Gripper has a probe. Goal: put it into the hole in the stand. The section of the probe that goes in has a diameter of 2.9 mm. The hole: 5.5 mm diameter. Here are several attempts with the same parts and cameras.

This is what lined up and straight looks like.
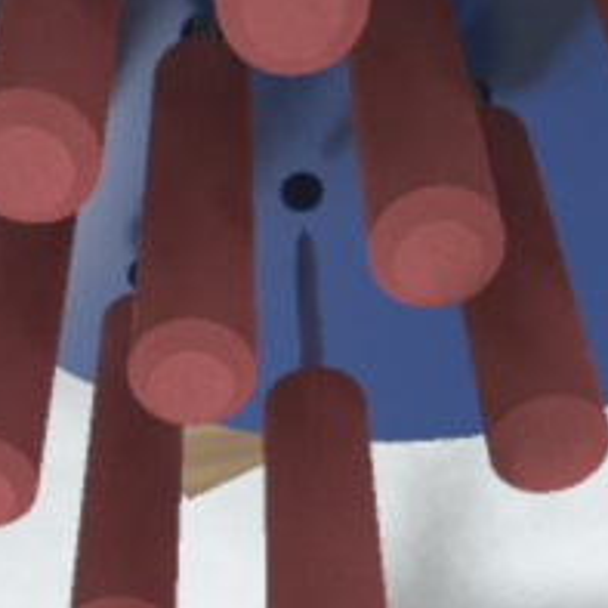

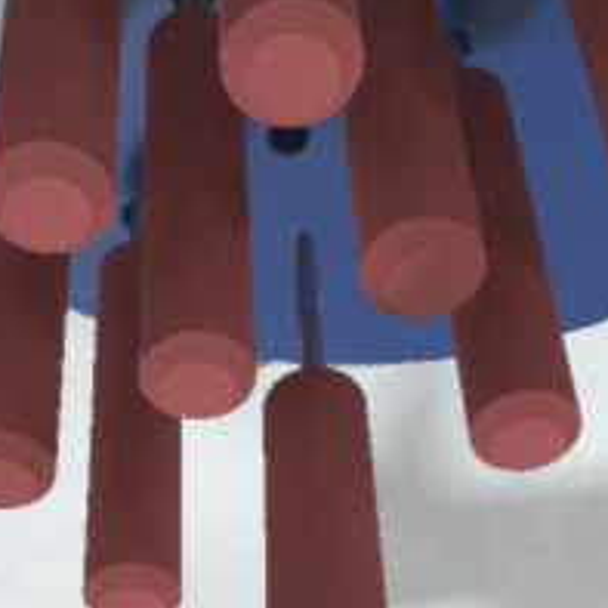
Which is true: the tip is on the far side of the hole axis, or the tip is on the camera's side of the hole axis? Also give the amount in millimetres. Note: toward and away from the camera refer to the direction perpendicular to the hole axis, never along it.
Camera's side, 0.9 mm

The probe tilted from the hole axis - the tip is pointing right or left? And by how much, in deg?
Right, 1°
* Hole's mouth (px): x=288, y=137
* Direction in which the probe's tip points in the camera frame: [0.00, -0.72, 0.70]
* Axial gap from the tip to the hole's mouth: 21.2 mm

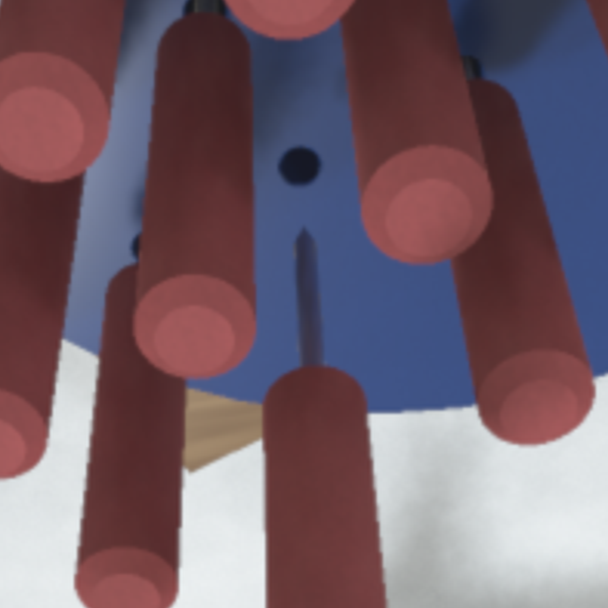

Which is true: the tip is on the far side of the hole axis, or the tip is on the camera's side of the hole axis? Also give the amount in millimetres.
Camera's side, 1.1 mm

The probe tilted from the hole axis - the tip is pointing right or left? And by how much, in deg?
0°
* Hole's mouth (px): x=300, y=166
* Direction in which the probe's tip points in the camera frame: [0.00, -0.72, 0.70]
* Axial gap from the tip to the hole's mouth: 18.0 mm

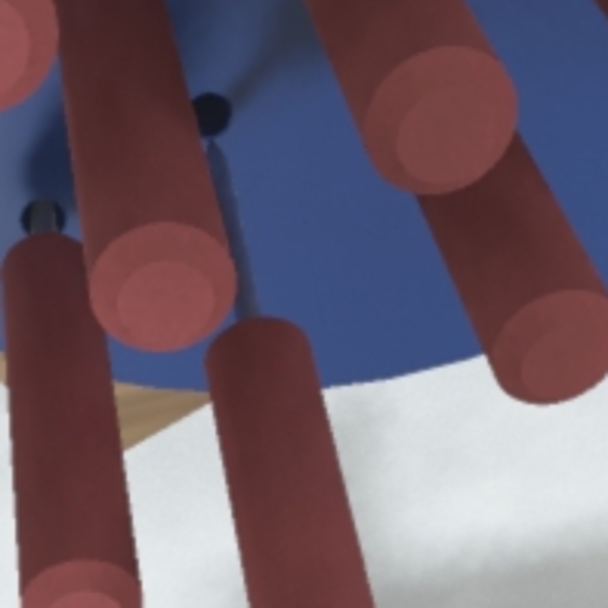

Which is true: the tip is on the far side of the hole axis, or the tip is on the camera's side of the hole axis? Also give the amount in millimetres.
Far side, 1.8 mm
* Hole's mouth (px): x=208, y=116
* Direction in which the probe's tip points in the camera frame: [-0.14, -0.80, 0.58]
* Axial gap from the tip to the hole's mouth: 2.3 mm

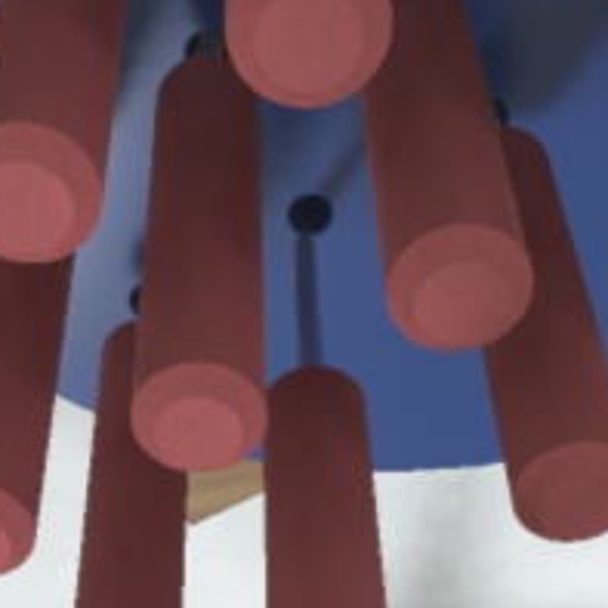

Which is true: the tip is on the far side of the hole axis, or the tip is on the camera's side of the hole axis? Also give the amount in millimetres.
Far side, 1.7 mm

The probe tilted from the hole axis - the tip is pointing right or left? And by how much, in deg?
0°
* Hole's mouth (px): x=310, y=215
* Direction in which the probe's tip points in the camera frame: [0.00, -0.72, 0.70]
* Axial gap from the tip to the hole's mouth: 0.2 mm

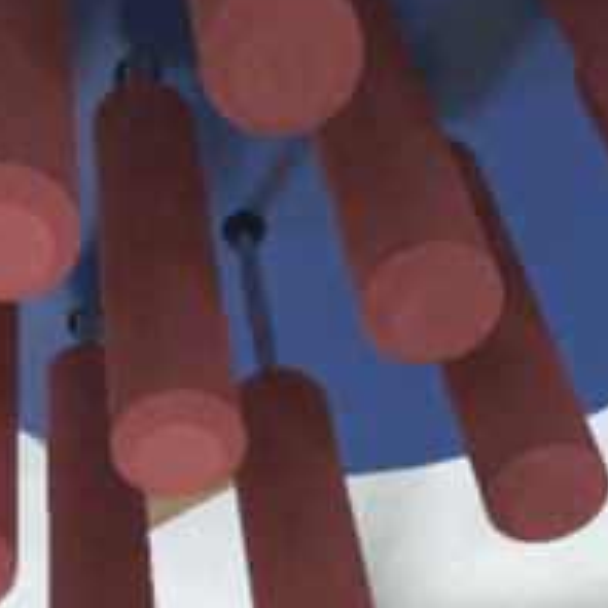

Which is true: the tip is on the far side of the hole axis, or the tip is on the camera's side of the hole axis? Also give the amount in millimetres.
Camera's side, 0.3 mm

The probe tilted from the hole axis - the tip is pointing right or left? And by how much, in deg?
0°
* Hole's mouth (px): x=244, y=230
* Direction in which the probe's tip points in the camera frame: [-0.09, -0.71, 0.70]
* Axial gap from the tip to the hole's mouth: 0.8 mm

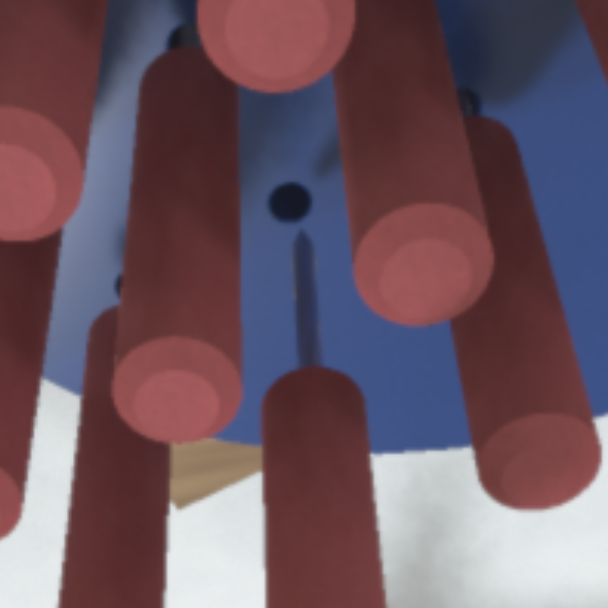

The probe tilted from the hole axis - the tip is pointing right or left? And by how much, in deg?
0°
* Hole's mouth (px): x=290, y=203
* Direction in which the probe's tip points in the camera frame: [0.00, -0.72, 0.70]
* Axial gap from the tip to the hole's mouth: 6.9 mm

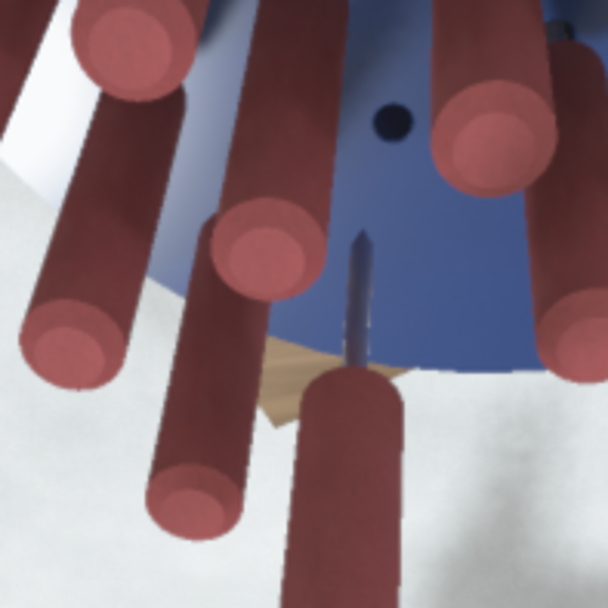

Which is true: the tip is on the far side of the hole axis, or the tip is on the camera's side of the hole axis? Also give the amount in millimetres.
Camera's side, 0.2 mm

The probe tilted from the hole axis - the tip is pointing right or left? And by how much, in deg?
0°
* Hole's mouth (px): x=393, y=123
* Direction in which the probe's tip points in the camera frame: [0.09, -0.71, 0.70]
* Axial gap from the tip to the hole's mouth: 29.4 mm
